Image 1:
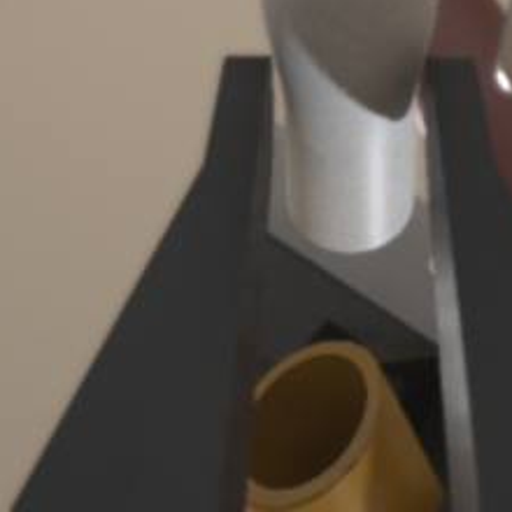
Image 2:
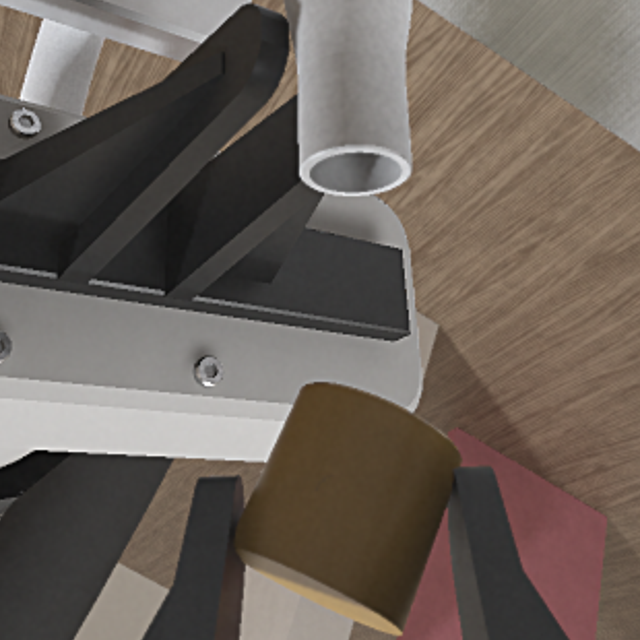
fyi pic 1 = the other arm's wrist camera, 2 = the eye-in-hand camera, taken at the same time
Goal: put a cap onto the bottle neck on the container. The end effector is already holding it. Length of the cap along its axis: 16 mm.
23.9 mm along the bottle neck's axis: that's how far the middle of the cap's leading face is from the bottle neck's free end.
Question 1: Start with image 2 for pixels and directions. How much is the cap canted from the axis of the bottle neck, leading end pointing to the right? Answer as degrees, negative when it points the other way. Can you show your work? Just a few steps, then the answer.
Leading end at (380, 424)
10 mm back along its center line: (338, 527)
If it were straight, that would be at (386, 538)
The difference has a component of 47.1 px to the left
At about 11.08 px/mm, that's 47.1 / 11.08 = 4.3 mm
Its tail end leans asin(4.3 / 10) = 25° that way, so its leading end points to the right
Final answer: 25
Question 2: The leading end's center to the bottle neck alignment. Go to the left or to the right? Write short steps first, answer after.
Leading end at (380, 424), bottle neck at (355, 173)
Gap along the axis ≈ 23.9 mm
Pushed straight on, it lands at (368, 196)
Its miss has a component of 11.8 px to the right
Scale that way ≈ 9.48 px/mm
Offset = 11.8 / 9.48 = 1.2 mm
Final answer: left
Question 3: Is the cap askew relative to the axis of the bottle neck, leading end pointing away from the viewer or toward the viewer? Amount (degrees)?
away, 7°
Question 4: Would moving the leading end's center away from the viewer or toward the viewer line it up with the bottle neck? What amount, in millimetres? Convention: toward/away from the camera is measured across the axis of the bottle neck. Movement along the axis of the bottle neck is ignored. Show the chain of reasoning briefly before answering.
Image 2: leading end at (380, 424), bottle neck at (355, 173)
Image 1: leading end at (304, 417), bottle neck at (350, 197)
Let g be the gap along the axis, d the offset away from image 2's camera, and s the offset to the right in image 2
s ≈ 1.2 mm
In image 2 it looks 24.1 mm out along the axis: 0.9 g + 0.43 d = 24.1
In image 1 it looks -4.6 mm across the axis (right is positive): -0.61 d - 0.79 s = -4.6
Solving: g = 23.9 mm, d = 6.0 mm
Final answer: toward, 6.0 mm
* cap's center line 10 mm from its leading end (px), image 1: (346, 497)
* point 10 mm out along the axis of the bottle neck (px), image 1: (350, 275)
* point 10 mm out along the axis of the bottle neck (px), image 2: (359, 266)
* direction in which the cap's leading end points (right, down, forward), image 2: [0.39, -0.76, 0.51]
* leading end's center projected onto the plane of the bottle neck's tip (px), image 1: (298, 236)
